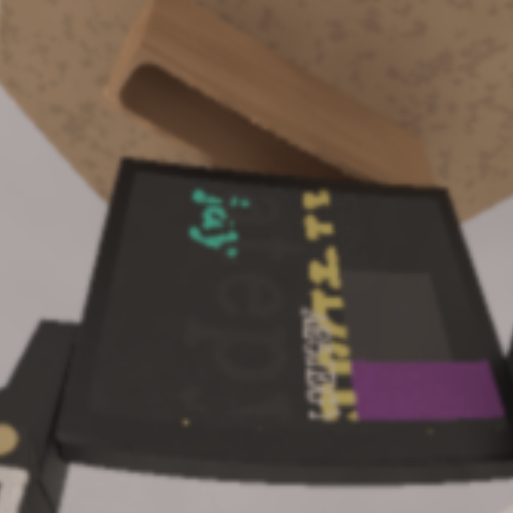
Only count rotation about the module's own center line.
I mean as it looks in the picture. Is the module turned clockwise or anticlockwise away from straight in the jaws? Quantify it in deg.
Clockwise, 9°
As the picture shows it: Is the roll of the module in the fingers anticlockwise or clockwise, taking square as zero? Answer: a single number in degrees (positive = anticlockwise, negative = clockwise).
-9
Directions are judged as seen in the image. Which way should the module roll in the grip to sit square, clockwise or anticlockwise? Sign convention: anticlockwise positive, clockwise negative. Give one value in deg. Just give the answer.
9
